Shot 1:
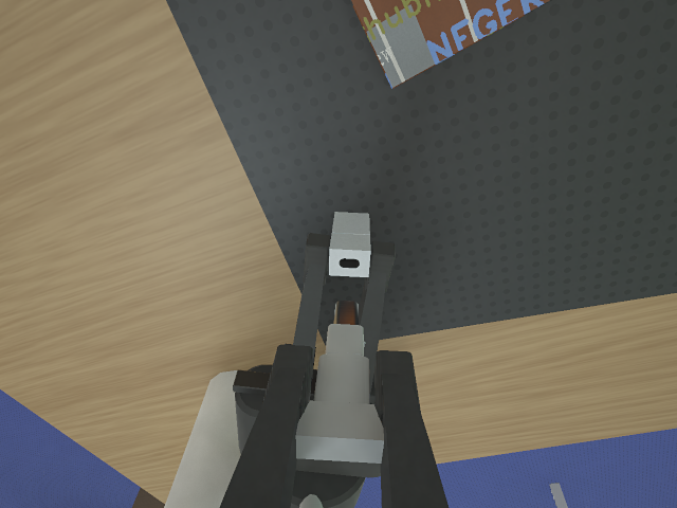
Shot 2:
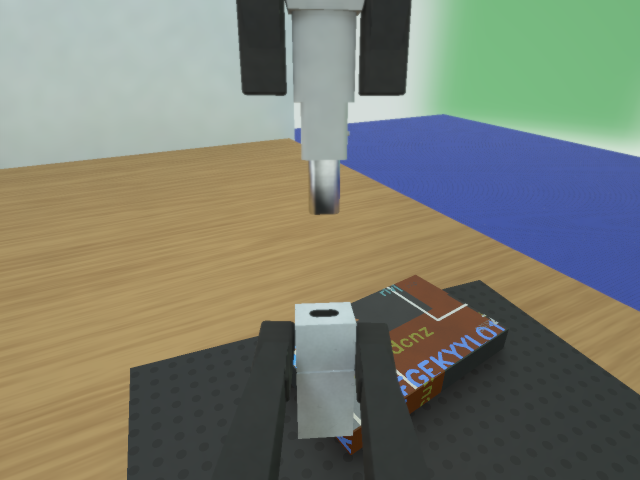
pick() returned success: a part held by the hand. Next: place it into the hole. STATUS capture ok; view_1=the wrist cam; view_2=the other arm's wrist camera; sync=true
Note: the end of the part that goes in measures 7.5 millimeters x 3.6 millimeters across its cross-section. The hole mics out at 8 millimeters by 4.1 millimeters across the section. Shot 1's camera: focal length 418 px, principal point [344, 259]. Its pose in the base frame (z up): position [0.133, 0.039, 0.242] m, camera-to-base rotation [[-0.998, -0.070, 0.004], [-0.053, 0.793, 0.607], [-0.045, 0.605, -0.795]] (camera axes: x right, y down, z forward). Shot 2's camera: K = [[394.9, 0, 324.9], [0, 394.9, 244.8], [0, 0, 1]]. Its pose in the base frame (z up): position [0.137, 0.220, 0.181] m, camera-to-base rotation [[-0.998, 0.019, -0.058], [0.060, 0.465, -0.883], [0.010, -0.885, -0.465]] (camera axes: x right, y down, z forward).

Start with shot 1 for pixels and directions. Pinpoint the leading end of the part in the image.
[347, 305]
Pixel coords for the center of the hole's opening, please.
[349, 263]
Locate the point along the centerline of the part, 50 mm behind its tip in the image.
[339, 437]
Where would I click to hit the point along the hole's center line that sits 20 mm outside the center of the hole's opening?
[347, 292]
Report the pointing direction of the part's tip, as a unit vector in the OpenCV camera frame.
[0.04, -0.48, 0.88]
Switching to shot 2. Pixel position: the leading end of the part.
[324, 212]
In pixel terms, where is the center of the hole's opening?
[324, 313]
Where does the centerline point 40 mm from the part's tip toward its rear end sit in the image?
[324, 27]
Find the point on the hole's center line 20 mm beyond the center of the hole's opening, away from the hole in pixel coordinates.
[324, 241]
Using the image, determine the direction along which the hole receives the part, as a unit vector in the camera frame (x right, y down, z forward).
[0.00, 0.94, 0.33]
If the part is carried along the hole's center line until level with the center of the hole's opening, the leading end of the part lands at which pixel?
[324, 313]
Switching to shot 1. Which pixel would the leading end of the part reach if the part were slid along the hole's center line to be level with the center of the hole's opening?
[349, 263]
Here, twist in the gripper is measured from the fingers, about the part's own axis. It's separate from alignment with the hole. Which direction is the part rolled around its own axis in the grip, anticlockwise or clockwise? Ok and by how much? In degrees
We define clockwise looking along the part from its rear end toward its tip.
0°
